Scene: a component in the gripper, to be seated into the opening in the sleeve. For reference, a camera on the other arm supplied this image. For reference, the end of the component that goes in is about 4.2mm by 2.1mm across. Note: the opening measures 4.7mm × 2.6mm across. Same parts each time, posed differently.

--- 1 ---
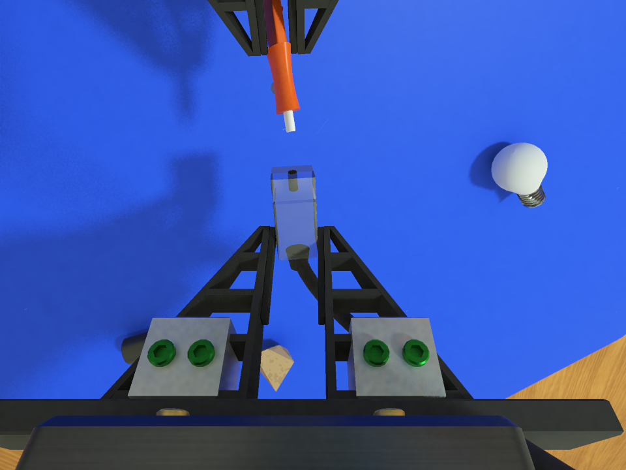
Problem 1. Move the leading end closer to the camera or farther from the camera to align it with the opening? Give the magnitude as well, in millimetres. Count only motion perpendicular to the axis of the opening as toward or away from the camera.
1.7 mm farther

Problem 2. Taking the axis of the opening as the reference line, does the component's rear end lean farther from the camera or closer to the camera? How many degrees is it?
10° farther

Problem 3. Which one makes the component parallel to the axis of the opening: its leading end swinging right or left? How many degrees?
5° left
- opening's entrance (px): (292, 171)
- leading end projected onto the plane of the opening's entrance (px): (293, 173)

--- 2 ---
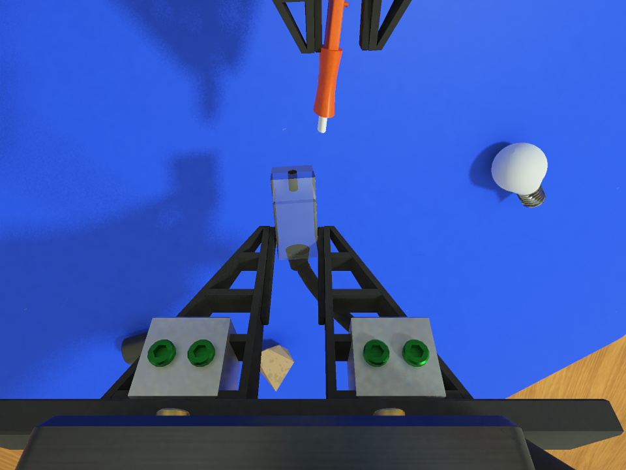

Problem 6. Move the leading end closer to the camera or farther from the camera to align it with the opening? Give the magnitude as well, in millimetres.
0.4 mm closer

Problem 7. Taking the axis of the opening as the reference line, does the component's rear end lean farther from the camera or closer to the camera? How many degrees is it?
10° closer

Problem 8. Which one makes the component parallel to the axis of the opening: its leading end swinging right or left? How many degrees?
8° right
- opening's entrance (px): (292, 171)
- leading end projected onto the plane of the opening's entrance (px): (322, 170)

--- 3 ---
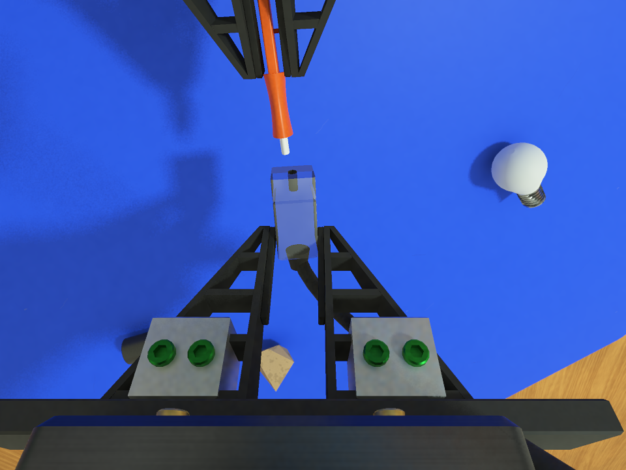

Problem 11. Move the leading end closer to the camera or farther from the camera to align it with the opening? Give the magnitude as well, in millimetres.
0.9 mm farther

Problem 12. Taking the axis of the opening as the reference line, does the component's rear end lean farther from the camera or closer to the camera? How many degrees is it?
1° closer

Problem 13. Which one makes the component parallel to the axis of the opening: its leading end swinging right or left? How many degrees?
4° left
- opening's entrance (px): (292, 171)
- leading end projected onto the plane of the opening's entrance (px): (287, 173)

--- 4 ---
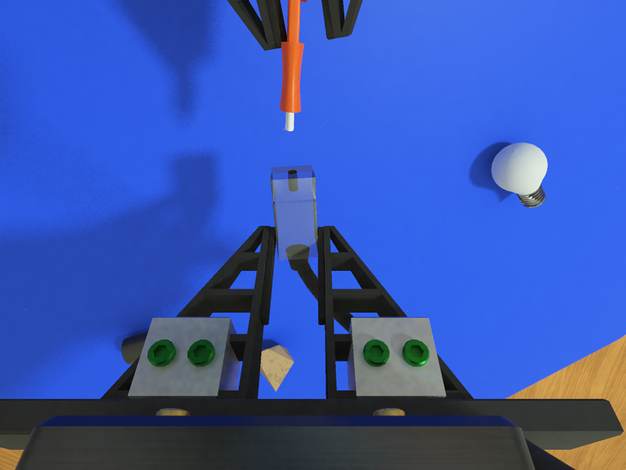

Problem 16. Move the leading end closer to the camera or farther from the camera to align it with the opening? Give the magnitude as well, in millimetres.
2.3 mm farther

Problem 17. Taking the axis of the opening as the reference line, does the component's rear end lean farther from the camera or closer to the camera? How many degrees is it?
2° closer

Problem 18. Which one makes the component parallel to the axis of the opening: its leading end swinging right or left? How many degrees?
6° right
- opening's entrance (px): (292, 171)
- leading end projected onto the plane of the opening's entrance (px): (292, 174)

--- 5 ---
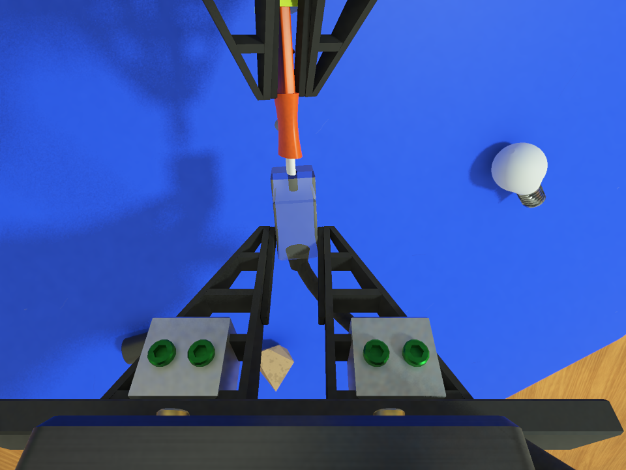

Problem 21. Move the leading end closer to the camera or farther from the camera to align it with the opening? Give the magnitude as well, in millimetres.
5.3 mm farther

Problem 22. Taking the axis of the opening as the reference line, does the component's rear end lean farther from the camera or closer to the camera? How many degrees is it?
0°

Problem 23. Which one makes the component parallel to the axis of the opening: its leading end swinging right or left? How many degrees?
0°
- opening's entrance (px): (292, 171)
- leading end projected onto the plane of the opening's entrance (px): (291, 177)

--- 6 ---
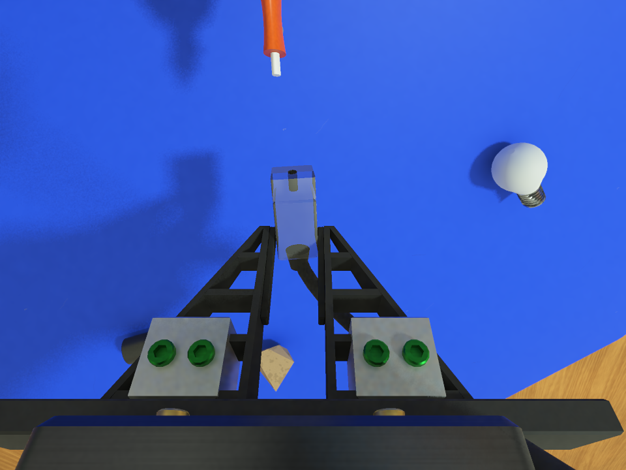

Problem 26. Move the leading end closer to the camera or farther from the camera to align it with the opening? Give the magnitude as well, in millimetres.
2.6 mm closer

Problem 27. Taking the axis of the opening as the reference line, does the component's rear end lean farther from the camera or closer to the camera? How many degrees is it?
8° farther

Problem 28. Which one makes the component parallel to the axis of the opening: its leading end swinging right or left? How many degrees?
0°
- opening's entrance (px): (292, 171)
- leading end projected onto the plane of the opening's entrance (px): (283, 170)
